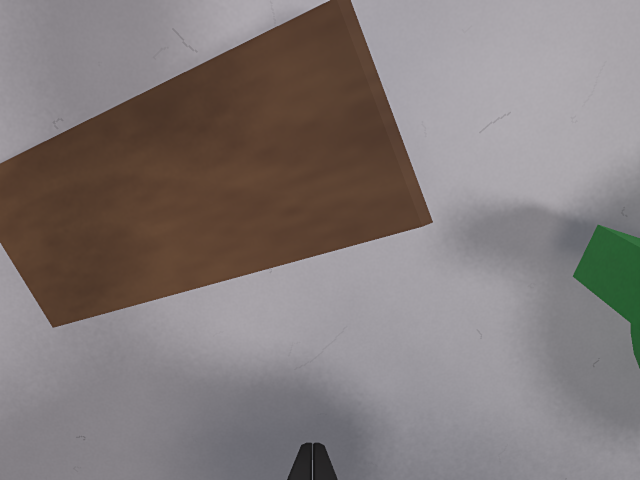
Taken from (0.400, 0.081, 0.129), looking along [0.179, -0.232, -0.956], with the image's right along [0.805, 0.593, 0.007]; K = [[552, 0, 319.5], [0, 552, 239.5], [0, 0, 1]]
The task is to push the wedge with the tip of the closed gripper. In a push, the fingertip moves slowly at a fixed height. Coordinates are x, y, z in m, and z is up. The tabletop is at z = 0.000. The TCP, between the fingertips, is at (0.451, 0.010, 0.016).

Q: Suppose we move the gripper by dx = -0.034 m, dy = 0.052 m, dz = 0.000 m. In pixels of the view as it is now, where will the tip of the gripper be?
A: (329, 196)

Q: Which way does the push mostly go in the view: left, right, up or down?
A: up

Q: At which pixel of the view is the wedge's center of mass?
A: (230, 168)

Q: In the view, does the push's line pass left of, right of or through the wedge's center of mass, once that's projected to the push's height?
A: Right of it

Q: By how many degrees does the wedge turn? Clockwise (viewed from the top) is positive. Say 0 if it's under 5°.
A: -13

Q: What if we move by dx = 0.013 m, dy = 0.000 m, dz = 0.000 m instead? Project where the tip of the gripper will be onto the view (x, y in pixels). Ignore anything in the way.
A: (355, 474)

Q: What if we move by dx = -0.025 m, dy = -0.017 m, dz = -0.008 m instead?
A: (192, 424)
